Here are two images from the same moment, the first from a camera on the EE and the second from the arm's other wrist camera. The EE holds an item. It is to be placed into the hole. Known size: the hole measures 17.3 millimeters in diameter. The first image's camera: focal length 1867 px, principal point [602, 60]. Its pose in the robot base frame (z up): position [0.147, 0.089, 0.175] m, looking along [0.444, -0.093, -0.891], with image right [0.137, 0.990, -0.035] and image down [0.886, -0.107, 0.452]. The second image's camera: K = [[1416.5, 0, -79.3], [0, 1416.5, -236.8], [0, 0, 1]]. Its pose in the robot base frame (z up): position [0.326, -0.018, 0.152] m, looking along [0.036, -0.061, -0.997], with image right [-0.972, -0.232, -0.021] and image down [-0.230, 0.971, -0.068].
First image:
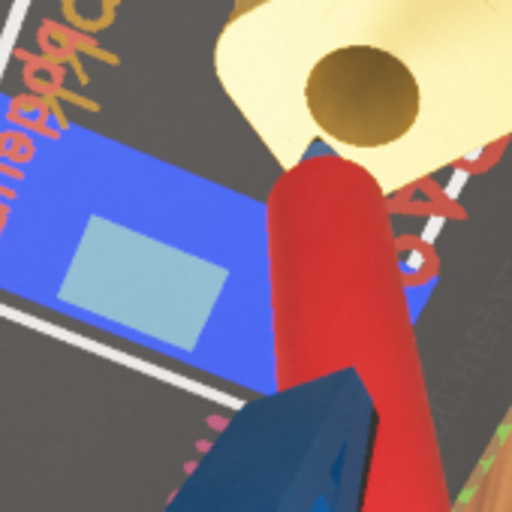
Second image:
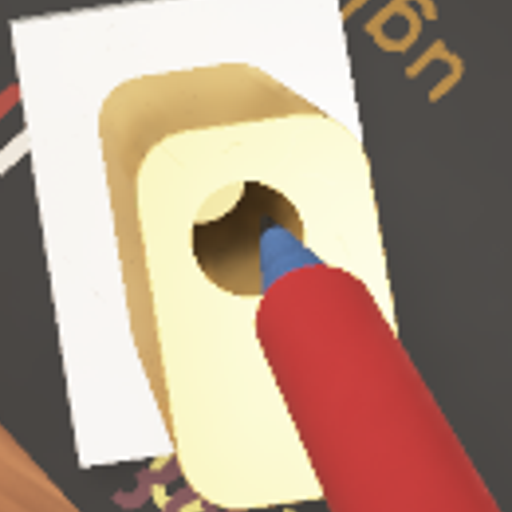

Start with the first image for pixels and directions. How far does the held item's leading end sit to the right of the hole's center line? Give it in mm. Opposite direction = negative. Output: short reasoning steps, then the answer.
Leading end at [317, 140], hole at [362, 97]
Gap along the axis ≈ 10.2 mm
Pushed straight in, it lands at [328, 106]
Its miss has a component of 29.2 px to the left
Scale that way ≈ 6.81 px/mm
Offset = 29.2 / 6.81 = 4.3 mm
Answer: -4.3
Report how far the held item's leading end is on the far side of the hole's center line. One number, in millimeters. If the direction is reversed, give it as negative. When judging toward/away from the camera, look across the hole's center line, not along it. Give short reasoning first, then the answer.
The first image: leading end at [317, 140], hole at [362, 97]
The second image: leading end at [264, 219], hole at [248, 238]
Let g be the gap along the axis, d the offset away from the first image's camera, and s the offset to the right in the first image
s ≈ -4.3 mm
In the first image it looks 7.9 mm out along the axis: 0.49 g + 0.87 d + 0.01 s = 7.9
In the second image it looks -0.7 mm out along the axis: 0.31 g - 0.93 d + 0.18 s = -0.7
Solving: g = 10.3 mm, d = 3.3 mm
Answer: 3.3
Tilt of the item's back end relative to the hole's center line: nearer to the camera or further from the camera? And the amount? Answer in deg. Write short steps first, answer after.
Leading end at [317, 140]
50 mm back along its center line: [337, 293]
If it were straight, that would be at [245, 345]
The difference has a component of 67.8 px nearer to the camera
At about 6.87 px/mm, that's 67.8 / 6.87 = 9.9 mm
Its back end leans asin(9.9 / 50) = 11° that way, so its leading end points further from the camera
Answer: 11° nearer
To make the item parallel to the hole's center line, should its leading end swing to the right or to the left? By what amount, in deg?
10° right
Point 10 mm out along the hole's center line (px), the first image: [352, 129]
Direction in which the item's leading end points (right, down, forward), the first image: [-0.19, -0.32, 0.93]
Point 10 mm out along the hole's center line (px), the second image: [262, 257]
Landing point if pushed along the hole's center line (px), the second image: [249, 202]
